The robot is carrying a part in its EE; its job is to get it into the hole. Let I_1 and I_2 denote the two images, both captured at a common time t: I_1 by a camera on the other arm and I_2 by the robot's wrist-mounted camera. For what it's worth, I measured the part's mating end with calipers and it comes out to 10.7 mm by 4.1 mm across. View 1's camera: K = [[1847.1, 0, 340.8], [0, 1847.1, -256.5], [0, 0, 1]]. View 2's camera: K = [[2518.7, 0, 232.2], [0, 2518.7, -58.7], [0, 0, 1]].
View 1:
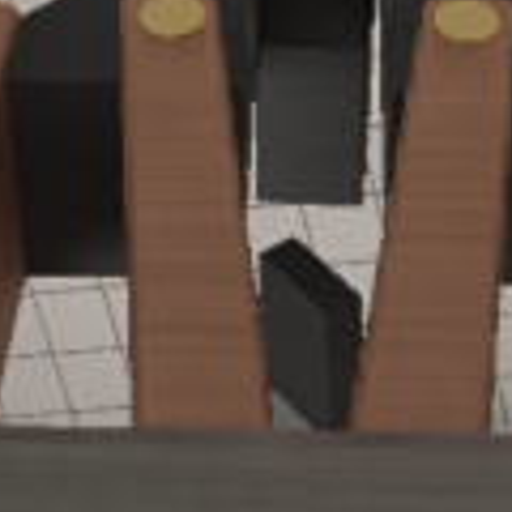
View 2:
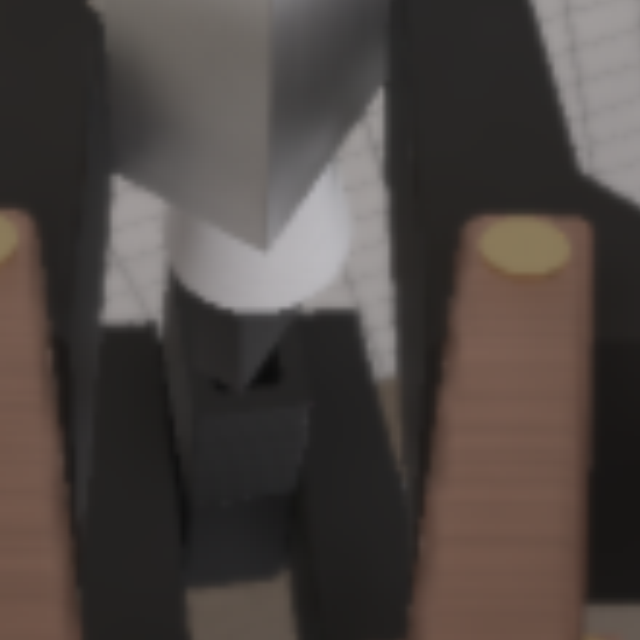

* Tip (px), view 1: (308, 272)
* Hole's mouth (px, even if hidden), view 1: (315, 149)
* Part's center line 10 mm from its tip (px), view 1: (311, 357)
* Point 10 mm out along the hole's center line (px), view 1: (312, 236)
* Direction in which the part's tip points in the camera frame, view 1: [-0.02, -0.91, -0.42]
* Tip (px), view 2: (254, 330)
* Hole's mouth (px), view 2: (237, 321)
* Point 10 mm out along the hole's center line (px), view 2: (243, 260)
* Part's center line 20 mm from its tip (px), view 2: (256, 194)
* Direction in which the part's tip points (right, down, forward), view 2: [0.00, 0.61, 0.80]
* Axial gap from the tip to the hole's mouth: 9.3 mm
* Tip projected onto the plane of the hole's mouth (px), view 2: (248, 385)
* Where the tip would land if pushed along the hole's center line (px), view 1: (311, 189)
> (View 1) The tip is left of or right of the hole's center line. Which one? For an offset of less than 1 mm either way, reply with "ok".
ok
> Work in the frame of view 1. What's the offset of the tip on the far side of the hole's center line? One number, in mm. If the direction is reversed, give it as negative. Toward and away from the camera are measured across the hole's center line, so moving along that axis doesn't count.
-5.8
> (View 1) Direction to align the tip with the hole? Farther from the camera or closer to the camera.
Farther
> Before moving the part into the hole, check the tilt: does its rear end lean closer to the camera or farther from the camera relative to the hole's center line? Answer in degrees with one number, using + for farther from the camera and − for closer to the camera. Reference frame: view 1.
0
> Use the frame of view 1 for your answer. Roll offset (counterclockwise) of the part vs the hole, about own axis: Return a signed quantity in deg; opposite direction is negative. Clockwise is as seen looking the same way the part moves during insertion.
-40
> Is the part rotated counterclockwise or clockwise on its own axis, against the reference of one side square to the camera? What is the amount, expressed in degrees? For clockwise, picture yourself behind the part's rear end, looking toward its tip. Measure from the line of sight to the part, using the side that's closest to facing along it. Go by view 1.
35° clockwise
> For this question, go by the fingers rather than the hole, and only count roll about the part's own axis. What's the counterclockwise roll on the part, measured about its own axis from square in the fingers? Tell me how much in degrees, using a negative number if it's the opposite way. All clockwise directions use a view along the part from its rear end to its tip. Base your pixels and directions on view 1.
-31
